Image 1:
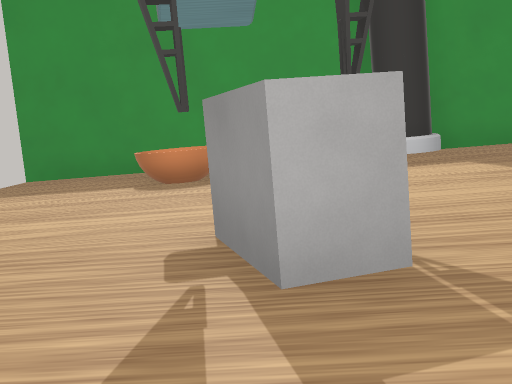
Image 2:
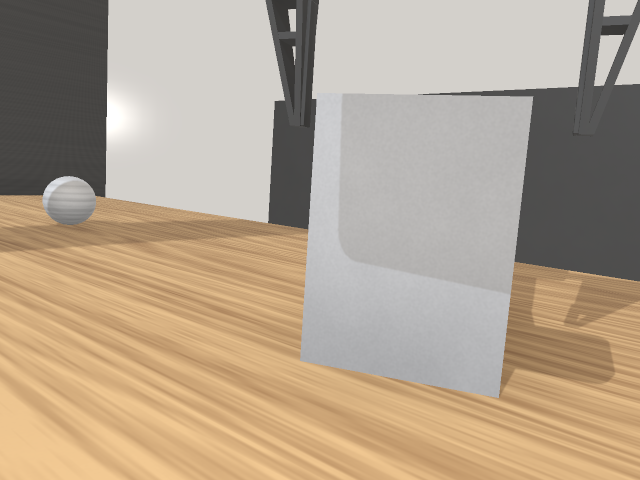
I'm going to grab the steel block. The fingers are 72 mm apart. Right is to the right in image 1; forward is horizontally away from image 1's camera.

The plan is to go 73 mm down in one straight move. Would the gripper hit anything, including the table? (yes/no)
yes
